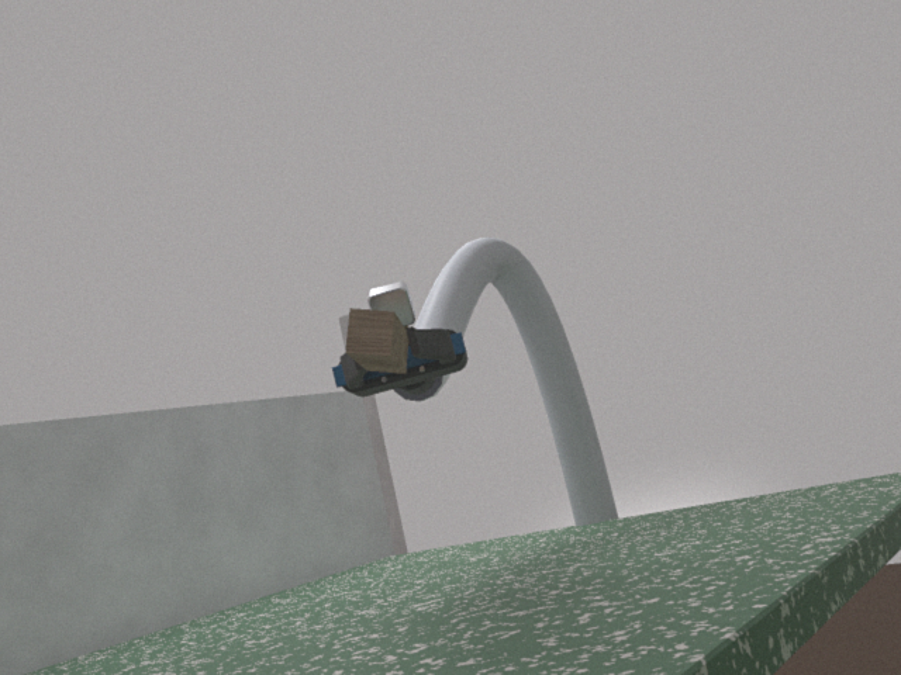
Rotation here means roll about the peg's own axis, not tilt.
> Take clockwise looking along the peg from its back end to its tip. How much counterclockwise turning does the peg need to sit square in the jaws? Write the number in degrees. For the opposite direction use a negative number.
-20
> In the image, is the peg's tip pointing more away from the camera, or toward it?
Toward
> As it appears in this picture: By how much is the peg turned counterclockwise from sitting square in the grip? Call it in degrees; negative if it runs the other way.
-20
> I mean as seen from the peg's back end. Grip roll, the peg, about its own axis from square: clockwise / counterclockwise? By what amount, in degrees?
20° counterclockwise
